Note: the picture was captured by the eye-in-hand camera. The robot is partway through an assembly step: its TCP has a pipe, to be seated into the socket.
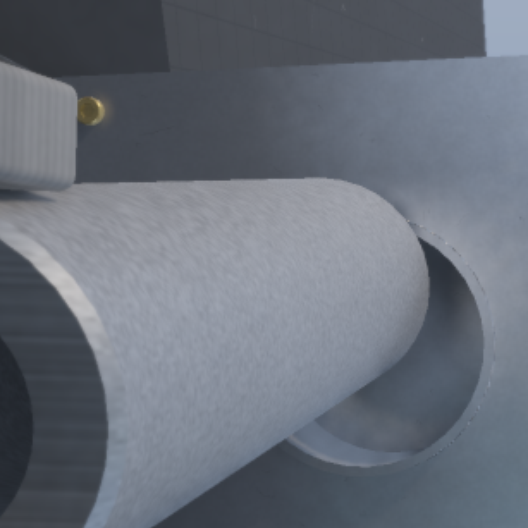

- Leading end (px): (322, 285)
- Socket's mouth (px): (362, 344)
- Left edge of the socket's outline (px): (240, 344)
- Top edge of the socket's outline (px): (361, 222)
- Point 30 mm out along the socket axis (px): (307, 352)
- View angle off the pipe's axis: 15°

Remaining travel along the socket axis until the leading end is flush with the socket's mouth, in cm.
Can't tell exactly when looking along the axis: roughly 0.00 to 2.20 cm. A look from the side would help.
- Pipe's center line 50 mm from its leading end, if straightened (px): (208, 281)
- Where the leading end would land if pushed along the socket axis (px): (325, 285)

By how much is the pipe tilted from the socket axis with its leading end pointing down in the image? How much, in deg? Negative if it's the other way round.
-5

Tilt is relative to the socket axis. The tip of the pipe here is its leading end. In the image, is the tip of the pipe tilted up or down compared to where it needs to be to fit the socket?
up

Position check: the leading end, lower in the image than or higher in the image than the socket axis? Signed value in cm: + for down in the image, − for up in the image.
-0.91

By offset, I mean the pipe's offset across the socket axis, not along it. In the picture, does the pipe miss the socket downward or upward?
It misses upward in the picture.

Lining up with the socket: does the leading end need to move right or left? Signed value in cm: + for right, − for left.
+0.56

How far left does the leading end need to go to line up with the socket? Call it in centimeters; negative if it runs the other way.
-0.56
